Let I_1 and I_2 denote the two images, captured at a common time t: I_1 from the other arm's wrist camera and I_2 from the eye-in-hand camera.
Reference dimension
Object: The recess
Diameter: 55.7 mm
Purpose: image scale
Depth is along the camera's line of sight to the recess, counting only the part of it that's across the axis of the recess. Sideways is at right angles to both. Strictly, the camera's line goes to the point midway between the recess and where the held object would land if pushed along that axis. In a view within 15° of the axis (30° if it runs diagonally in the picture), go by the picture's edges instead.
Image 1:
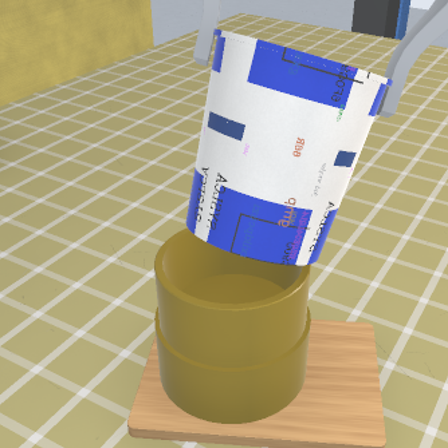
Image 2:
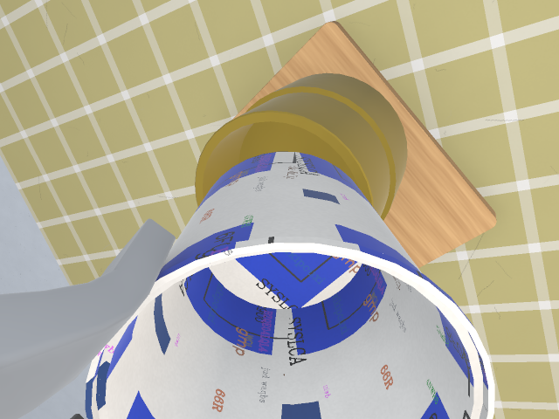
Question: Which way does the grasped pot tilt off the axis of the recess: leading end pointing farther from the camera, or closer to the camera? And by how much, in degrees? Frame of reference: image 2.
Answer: farther, 16°
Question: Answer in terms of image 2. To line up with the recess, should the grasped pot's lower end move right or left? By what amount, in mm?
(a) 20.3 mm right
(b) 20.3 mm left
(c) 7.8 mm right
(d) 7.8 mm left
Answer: d
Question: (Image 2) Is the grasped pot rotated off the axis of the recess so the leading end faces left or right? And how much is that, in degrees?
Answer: left, 15°
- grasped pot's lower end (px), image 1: (253, 237)
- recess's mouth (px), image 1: (233, 259)
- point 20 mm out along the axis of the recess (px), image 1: (233, 216)
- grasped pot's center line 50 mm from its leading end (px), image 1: (288, 111)
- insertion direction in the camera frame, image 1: [-0.03, 0.82, 0.57]
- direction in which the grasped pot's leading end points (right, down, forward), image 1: [-0.27, 0.92, 0.29]
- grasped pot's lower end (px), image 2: (284, 236)
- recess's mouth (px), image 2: (277, 206)
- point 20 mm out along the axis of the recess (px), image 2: (252, 234)
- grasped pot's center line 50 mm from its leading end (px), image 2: (287, 342)
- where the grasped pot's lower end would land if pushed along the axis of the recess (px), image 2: (295, 222)
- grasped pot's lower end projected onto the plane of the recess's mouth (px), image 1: (252, 258)
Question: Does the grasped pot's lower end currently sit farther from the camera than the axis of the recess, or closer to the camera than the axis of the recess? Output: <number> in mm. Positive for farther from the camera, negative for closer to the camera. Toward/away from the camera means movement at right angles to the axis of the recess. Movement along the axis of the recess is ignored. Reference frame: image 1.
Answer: 0.5
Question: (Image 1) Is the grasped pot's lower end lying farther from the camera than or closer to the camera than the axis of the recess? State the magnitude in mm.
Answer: farther, 0.5 mm
